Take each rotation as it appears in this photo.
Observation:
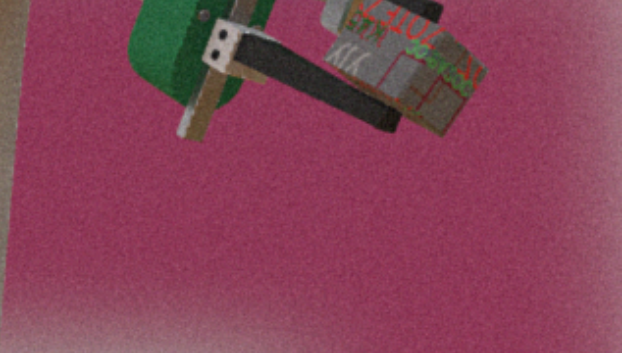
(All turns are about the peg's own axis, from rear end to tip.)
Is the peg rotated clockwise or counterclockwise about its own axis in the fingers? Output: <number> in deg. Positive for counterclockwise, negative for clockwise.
-18

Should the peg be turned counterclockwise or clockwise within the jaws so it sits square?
counterclockwise
